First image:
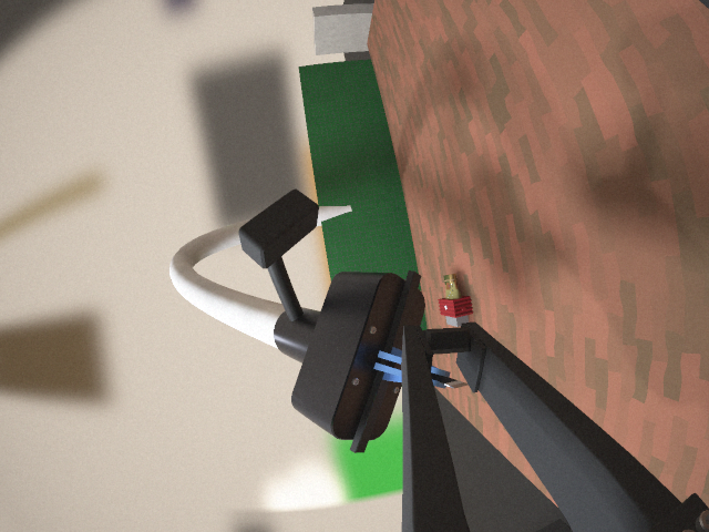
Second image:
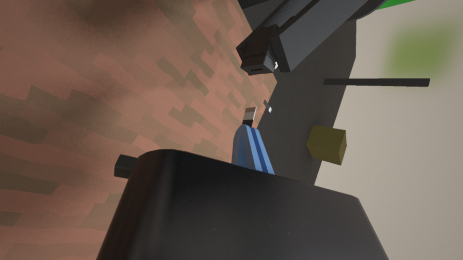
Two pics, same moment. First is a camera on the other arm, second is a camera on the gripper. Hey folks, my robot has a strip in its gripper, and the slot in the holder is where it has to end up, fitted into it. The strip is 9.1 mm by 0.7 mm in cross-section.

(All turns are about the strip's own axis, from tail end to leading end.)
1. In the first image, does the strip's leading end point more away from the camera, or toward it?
Toward
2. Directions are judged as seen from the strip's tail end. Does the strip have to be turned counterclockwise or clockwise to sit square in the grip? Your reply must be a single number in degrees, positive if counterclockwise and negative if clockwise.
+24.1
